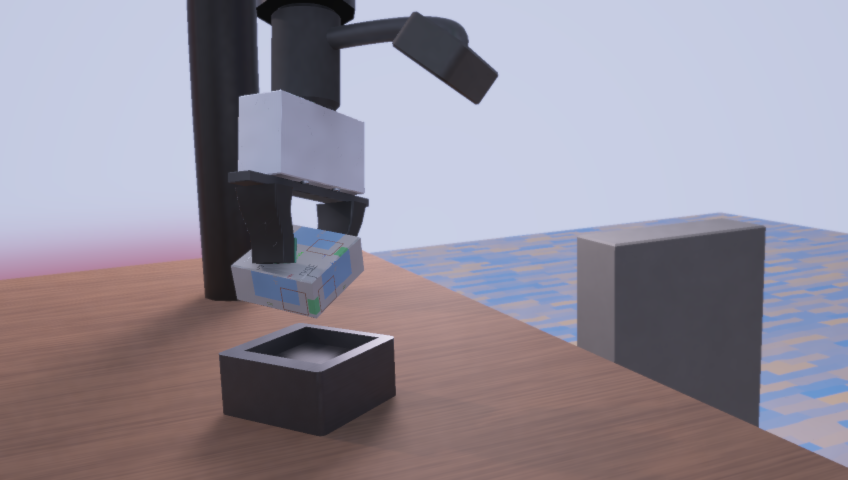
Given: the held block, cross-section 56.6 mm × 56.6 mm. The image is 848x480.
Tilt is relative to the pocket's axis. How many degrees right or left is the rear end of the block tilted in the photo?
4° left.

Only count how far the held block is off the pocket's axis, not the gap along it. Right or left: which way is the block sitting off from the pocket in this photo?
left

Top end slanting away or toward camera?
toward

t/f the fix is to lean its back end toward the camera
false

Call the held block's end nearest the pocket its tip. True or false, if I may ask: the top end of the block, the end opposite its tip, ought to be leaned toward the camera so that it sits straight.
False

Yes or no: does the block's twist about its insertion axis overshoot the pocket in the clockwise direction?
No

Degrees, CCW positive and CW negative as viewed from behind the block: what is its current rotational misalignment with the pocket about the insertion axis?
5°

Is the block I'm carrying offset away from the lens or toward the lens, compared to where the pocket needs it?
It's offset away from the lens.

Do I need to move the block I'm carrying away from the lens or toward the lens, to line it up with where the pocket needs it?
I need to move it toward the lens.

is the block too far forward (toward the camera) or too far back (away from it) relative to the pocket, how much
too far back, 3.4 mm
